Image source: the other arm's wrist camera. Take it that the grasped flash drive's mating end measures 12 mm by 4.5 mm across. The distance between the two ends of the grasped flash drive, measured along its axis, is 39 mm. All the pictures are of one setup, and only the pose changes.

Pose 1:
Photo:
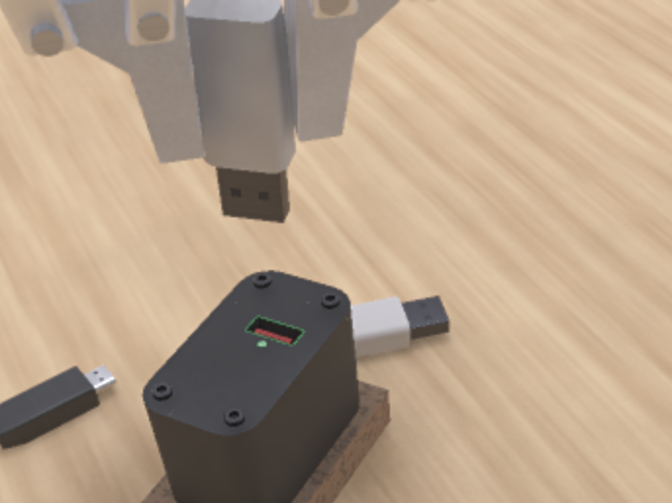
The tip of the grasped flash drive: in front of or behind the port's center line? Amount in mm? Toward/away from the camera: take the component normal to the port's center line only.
20.5 mm in front
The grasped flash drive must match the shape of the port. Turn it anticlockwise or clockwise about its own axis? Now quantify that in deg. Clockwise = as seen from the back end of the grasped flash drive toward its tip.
14.7 degrees clockwise
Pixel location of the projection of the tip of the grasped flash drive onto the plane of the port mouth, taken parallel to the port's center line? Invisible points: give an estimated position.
[286, 390]

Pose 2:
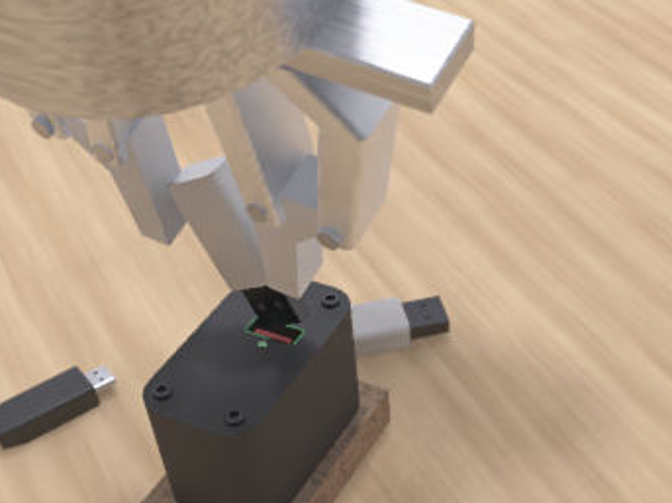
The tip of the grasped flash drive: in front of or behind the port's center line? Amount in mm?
2.7 mm in front
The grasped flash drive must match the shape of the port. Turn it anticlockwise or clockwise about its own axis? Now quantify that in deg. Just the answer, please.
0.0 degrees
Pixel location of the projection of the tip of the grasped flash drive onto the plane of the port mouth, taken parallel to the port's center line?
[289, 336]

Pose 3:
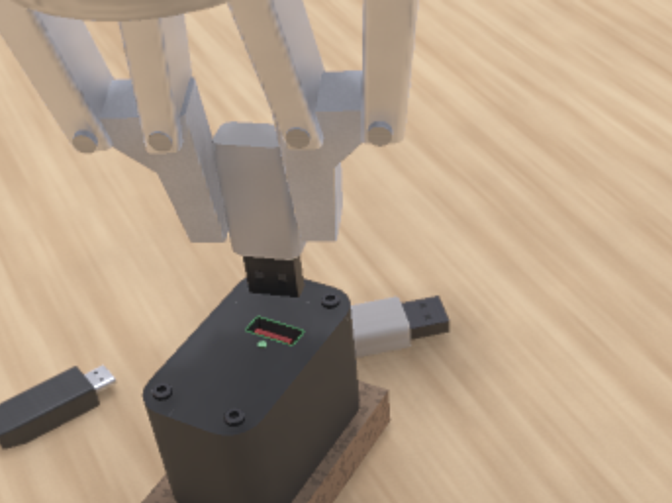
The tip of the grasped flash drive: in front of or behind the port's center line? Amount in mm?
1.8 mm behind
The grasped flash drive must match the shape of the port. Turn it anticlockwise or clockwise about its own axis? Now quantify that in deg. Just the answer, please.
14.5 degrees clockwise
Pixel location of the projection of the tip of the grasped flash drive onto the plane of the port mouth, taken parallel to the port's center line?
[282, 324]

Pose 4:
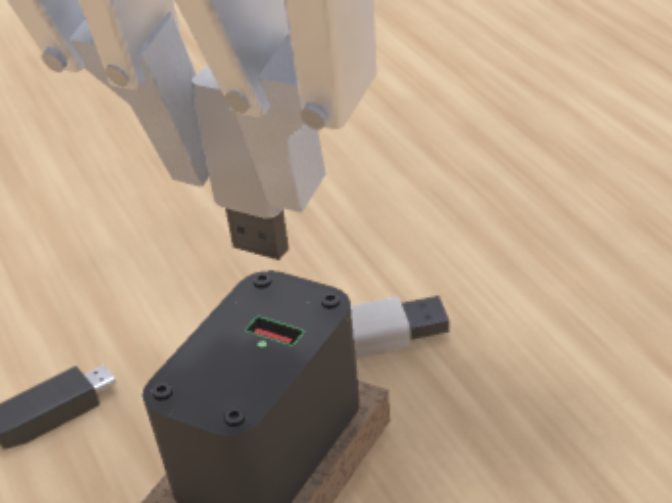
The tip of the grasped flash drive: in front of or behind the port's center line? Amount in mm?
0.0 mm
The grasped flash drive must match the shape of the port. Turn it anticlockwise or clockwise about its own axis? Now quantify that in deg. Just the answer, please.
0.0 degrees
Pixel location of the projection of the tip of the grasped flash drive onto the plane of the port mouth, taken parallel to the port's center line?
[274, 330]

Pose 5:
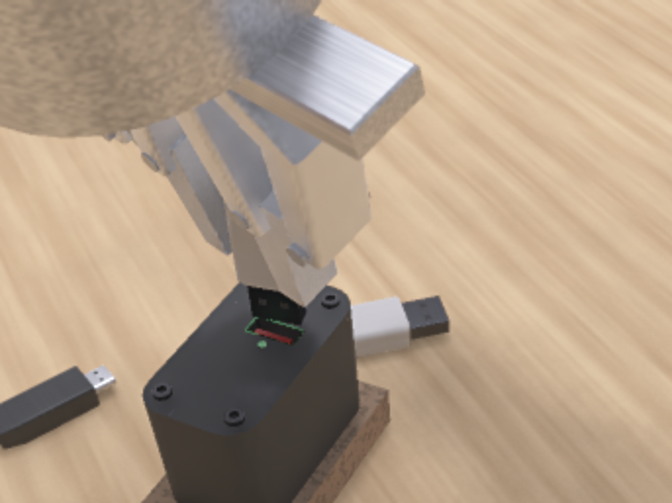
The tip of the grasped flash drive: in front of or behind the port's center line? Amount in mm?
1.8 mm behind
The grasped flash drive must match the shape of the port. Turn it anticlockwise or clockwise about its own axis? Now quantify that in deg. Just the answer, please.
11.4 degrees clockwise
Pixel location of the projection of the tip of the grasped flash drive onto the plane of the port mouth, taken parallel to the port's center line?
[280, 324]

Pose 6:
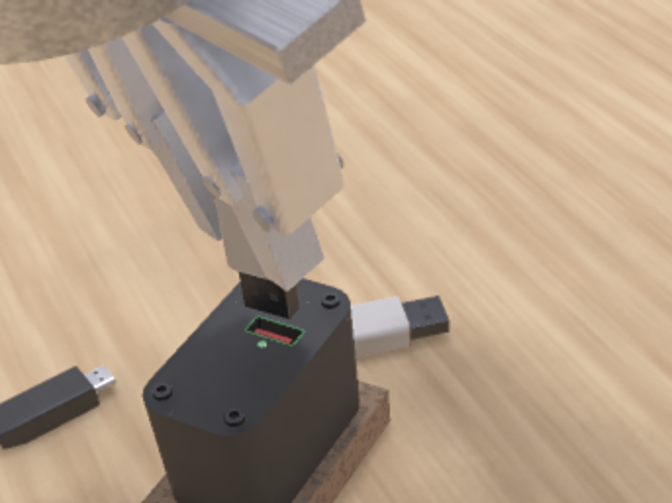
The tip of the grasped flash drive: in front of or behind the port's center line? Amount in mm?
1.6 mm in front
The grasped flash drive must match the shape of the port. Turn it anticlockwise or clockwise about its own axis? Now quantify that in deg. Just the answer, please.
1.0 degrees clockwise
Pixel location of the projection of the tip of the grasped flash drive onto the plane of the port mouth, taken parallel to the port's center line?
[276, 334]

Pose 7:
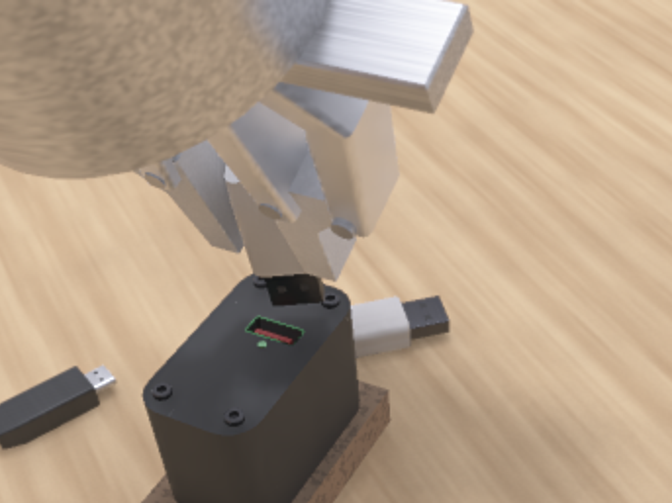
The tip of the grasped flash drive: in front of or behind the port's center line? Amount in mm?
2.9 mm behind
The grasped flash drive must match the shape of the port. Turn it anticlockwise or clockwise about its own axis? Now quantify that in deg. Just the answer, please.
26.4 degrees clockwise
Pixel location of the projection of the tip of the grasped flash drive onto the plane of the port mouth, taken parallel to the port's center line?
[301, 318]

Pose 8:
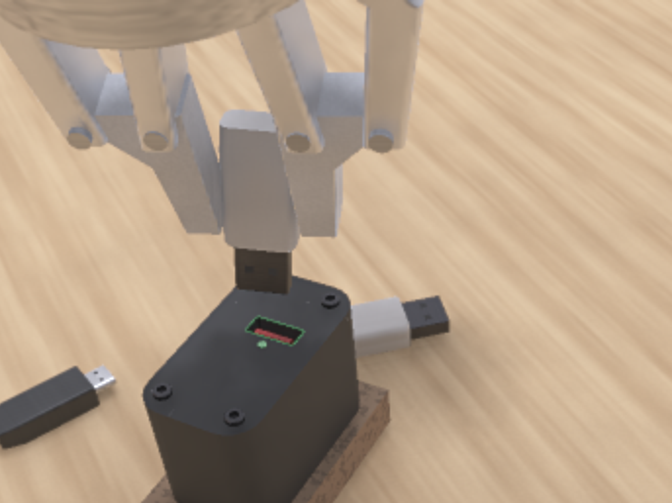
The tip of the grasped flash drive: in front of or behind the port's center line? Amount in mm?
1.3 mm behind
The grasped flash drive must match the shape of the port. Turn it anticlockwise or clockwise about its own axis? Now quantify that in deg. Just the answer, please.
20.0 degrees clockwise
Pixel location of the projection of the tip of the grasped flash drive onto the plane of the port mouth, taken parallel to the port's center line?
[270, 327]
